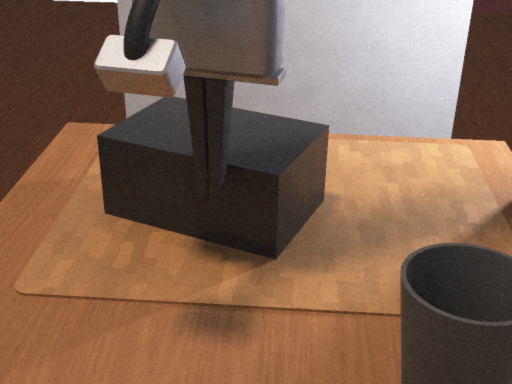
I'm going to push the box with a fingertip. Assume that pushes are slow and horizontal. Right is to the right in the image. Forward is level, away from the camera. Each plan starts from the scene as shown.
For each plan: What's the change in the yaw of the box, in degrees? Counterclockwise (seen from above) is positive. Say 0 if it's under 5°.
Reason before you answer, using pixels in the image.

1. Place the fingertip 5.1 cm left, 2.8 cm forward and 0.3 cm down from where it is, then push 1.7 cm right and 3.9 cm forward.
Center of mass: (216, 169)
Path: (152, 178) to (178, 158)
Looking along the push, its line passes 2.0 cm left of the center of mass.
Pushing on the left turns it clockwise.
Answer: -6

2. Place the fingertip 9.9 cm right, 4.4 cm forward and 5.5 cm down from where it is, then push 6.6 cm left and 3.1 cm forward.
Center of mass: (216, 169)
Path: (326, 224) to (252, 206)
The line of the push goes through the center of mass.
That leaves almost no lever to turn it.
Answer: 0

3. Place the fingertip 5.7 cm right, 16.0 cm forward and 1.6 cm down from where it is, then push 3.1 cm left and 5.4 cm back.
Center of mass: (216, 169)
Path: (277, 132) to (246, 154)
Looking along the push, its line passes 1.6 cm left of the center of mass.
Pushing on the left turns it clockwise.
Answer: -6
